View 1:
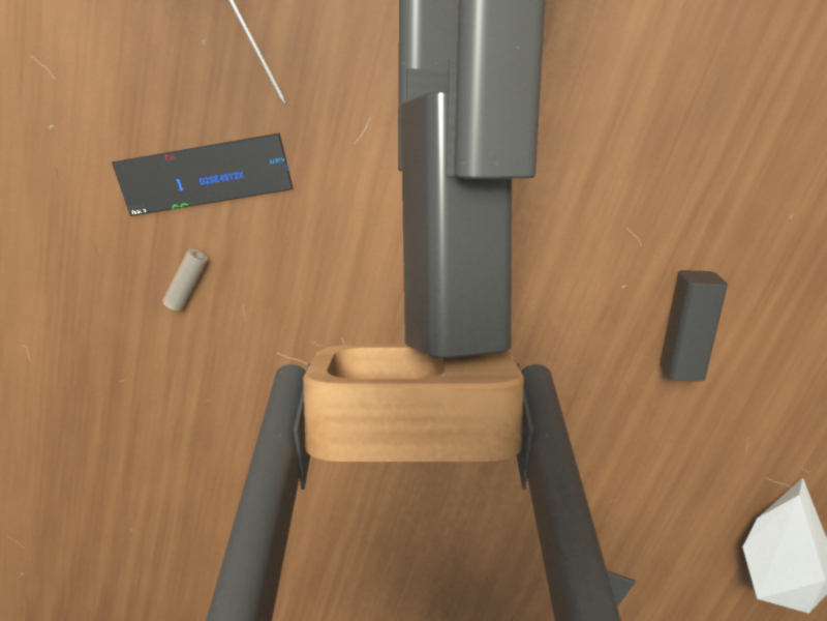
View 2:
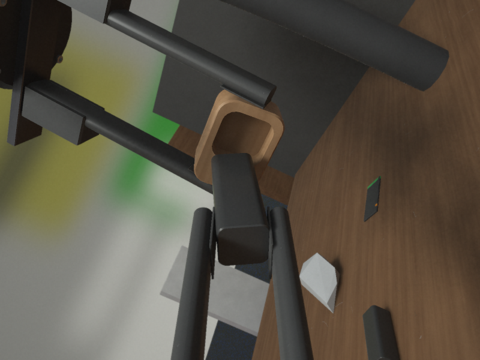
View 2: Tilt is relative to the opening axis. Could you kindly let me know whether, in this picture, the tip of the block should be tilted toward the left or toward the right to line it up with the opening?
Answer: The tip should be tilted toward the right.
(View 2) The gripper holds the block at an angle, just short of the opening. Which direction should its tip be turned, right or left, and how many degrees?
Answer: Right, 3 degrees
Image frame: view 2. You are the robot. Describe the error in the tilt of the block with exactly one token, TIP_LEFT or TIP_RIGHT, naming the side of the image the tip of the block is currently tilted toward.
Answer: TIP_LEFT
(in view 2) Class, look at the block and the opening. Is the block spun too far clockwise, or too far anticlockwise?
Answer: anticlockwise
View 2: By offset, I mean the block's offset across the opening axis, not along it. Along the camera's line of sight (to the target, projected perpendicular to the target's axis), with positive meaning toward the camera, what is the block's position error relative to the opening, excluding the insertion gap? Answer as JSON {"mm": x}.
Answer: {"mm": -13.9}
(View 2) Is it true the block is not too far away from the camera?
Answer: No
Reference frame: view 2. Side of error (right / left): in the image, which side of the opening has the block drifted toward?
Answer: Left
